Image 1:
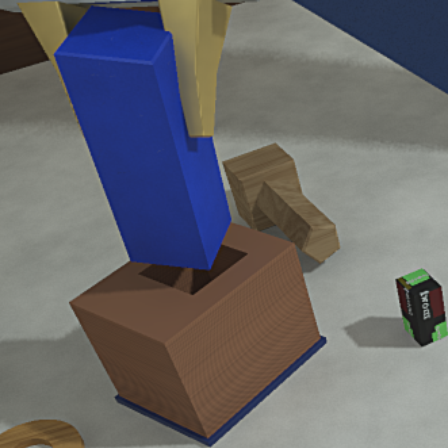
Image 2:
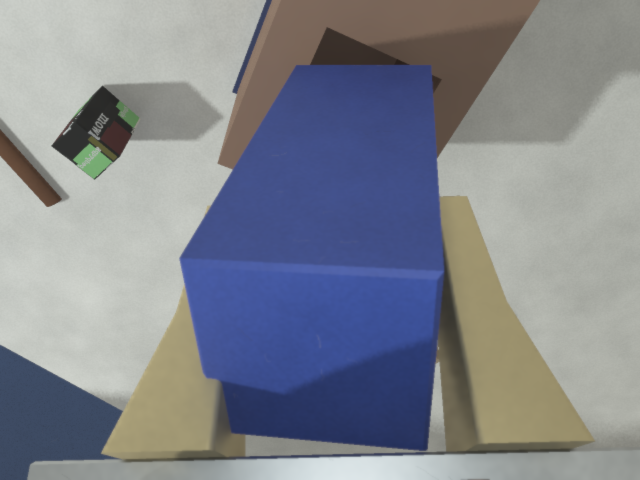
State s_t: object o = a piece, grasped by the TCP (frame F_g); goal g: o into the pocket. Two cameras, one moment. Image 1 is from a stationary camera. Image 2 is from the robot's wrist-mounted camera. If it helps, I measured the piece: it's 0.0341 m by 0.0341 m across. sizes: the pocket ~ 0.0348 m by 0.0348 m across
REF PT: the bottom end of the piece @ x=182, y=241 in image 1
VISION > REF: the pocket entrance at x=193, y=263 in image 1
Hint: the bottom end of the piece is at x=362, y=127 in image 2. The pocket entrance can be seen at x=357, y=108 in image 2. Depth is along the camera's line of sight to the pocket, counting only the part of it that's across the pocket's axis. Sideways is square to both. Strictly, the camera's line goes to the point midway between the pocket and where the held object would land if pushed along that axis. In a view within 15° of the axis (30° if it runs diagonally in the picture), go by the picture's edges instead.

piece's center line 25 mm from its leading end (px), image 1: x=168, y=192
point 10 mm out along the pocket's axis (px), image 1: x=185, y=244
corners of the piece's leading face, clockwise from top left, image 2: x=300, y=66, x=427, y=67, x=420, y=183, x=306, y=179
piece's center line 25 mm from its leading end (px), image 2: x=354, y=167
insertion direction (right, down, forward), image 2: [0.00, -0.61, 0.79]
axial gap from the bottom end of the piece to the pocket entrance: 11 mm
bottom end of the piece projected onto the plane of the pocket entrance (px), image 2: x=360, y=109
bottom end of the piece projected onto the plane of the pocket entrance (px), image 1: x=191, y=263
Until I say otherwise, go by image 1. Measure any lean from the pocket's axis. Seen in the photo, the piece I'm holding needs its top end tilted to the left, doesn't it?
Yes
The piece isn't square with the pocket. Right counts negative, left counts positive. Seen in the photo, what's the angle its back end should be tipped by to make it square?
4°
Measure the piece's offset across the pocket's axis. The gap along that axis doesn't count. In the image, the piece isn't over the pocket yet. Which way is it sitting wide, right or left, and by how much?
Left, 1 mm
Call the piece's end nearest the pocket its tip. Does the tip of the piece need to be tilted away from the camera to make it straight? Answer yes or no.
no
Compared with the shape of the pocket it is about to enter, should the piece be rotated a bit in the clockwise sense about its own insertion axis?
Yes
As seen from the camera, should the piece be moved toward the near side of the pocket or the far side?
near
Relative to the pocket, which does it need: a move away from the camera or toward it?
toward
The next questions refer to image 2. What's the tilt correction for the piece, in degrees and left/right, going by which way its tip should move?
7° left
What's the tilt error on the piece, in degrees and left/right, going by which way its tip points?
7° right
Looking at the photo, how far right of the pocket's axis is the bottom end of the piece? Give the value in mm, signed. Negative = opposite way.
1
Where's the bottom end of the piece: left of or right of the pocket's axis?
right
